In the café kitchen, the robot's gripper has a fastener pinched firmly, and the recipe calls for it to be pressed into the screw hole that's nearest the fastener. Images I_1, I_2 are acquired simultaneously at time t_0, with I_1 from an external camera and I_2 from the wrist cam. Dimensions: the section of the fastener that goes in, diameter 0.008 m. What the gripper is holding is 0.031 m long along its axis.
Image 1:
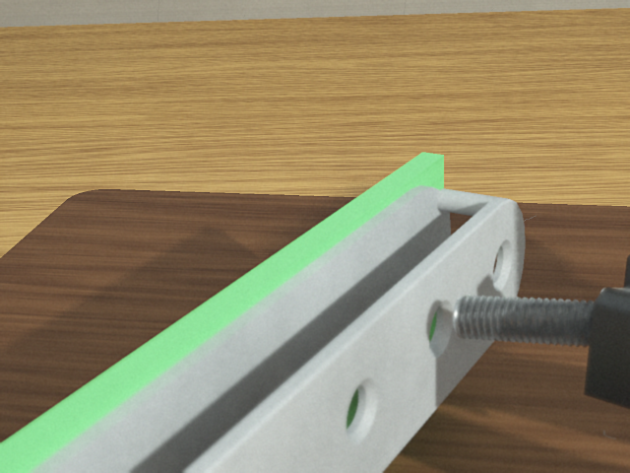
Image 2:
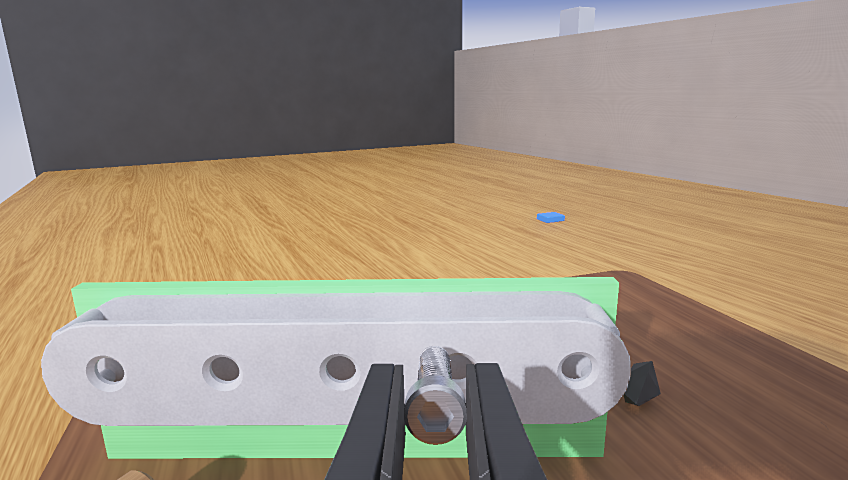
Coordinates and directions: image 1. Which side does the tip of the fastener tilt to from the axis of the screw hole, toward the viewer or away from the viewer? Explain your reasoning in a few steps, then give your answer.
If it were straight, the fastener would be seen about 70° from end-on
It's seen about 66° from end-on
Its rear end leans 70 - 66 = 4° toward the viewer, so its tip points away from the viewer
Final answer: Away
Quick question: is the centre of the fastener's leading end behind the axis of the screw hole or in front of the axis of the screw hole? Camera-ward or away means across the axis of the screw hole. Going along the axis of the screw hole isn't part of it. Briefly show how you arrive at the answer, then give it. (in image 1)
Image 1: tip at (461, 316), screw hole at (441, 329)
Image 2: tip at (434, 360), screw hole at (458, 371)
Let g be the gap along the axis, d the offset away from image 1's camera, and s the offset downward in image 1
s ≈ -3.1 mm
In image 1 it looks 3.0 mm out along the axis: 0.93 g + 0.36 d = 3.0
In image 2 it looks -5.7 mm across the axis (right is positive): 0.83 d - 0.56 s = -5.7
Solving: g = 6.7 mm, d = -9.0 mm
Final answer: In front
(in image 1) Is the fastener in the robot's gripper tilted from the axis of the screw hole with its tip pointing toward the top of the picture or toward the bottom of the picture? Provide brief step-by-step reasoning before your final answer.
Tip at (461, 316)
20 mm back along its center line: (570, 322)
If it were straight, that would be at (570, 340)
The difference has a component of 16.7 px toward the top of the picture
At about 5.91 px/mm, that's 16.7 / 5.91 = 2.8 mm
Its rear end leans asin(2.8 / 20) = 8° that way, so its tip points toward the bottom of the picture
Final answer: Down
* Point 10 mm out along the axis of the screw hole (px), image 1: (491, 340)
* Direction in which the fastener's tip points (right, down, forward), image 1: [-0.85, -0.01, 0.53]
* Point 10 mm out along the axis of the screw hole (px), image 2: (460, 392)
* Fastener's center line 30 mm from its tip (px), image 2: (435, 413)
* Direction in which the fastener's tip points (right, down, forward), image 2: [0.02, -0.12, 0.99]
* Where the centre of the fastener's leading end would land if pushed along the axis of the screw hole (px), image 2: (434, 347)
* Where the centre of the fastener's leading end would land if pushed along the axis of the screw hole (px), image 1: (427, 309)
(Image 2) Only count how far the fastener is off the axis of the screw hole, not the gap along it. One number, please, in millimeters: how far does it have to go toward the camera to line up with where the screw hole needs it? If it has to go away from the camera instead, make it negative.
-7.4 mm
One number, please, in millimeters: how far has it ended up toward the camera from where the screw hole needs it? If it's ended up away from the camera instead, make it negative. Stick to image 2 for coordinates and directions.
+7.4 mm
